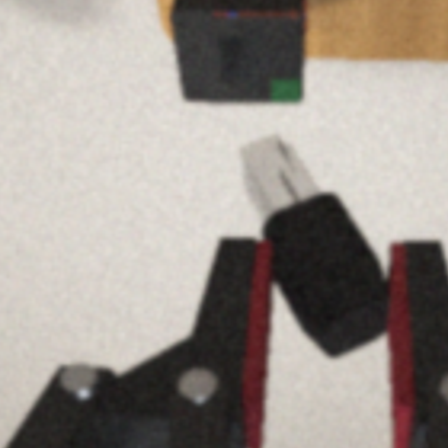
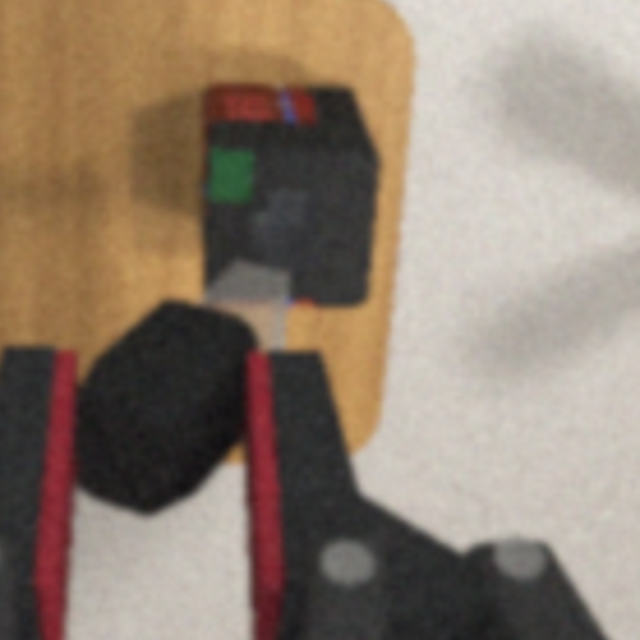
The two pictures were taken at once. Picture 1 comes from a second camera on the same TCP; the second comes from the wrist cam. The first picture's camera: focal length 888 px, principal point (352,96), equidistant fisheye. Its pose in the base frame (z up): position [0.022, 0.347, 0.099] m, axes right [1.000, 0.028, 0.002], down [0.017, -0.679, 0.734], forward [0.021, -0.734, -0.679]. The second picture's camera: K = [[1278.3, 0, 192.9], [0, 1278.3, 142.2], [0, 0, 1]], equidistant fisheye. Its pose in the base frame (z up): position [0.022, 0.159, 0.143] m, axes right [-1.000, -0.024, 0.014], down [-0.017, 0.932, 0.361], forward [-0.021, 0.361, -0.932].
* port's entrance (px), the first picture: (238,61)
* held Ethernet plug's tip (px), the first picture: (260,161)
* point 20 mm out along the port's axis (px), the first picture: (228,145)
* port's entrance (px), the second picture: (291,231)
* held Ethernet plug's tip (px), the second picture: (262,309)
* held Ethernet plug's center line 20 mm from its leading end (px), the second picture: (185,387)
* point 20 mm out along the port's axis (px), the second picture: (305,300)
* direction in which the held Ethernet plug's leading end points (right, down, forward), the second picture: [0.45, -0.31, 0.83]
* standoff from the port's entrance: 23.0 mm
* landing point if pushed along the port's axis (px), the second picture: (251,228)
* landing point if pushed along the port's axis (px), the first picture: (268,63)
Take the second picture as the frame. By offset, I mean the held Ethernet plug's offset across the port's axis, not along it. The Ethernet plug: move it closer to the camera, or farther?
Farther
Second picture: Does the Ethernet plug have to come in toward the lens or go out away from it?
out
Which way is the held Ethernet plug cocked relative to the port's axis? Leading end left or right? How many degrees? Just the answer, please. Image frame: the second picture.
27 degrees right
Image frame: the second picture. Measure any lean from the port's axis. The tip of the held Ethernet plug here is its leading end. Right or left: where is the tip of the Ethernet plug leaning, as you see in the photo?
right
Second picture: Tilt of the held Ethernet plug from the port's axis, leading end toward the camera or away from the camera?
away
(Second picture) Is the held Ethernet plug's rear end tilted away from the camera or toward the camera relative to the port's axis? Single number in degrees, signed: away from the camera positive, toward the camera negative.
-6
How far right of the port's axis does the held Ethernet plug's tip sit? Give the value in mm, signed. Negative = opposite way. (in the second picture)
-5.3
